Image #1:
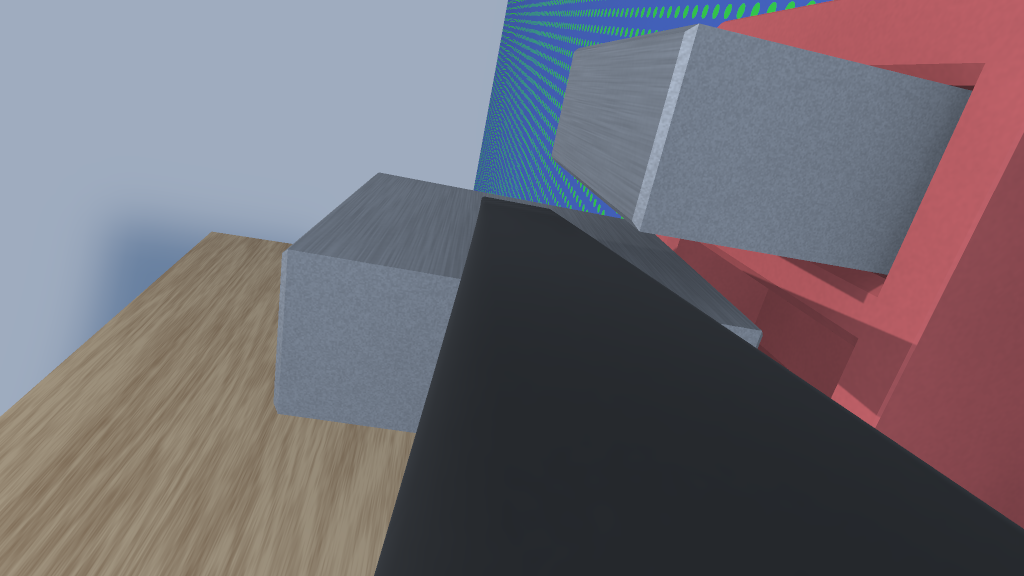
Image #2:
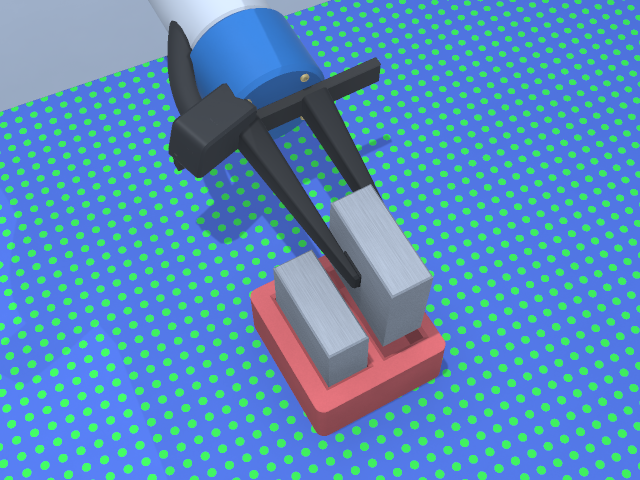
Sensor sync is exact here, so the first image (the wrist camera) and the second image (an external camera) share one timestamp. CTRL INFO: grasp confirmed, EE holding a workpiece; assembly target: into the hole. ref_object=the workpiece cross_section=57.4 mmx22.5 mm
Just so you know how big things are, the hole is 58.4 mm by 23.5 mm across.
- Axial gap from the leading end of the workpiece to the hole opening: 9.7 mm
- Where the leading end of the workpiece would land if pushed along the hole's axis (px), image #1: (719, 327)
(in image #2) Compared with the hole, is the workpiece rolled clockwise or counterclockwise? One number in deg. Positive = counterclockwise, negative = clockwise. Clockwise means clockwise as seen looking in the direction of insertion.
0
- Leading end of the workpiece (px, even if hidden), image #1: (671, 319)
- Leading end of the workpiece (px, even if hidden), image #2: (373, 292)
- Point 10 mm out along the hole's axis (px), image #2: (376, 293)
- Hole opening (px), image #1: (714, 329)
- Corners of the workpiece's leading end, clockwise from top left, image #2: (329, 259), (363, 243), (417, 327), (383, 345)
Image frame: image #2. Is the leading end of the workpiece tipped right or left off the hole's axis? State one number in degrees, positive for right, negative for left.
-2
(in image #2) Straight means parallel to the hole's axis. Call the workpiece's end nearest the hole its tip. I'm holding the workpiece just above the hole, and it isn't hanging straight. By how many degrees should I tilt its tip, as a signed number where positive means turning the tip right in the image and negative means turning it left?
2°
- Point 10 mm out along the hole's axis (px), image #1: (665, 322)
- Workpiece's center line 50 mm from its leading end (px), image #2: (379, 249)
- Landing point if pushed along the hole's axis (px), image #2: (372, 301)
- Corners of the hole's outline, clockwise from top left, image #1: (674, 229), (841, 345), (778, 486), (646, 320)
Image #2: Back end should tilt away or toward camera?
away
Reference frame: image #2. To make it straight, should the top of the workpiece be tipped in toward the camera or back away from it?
It should be tipped 3 degrees back away from the camera.
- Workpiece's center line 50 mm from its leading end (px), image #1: (398, 273)
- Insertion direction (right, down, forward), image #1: [0.98, 0.15, 0.17]
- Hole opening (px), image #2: (375, 302)
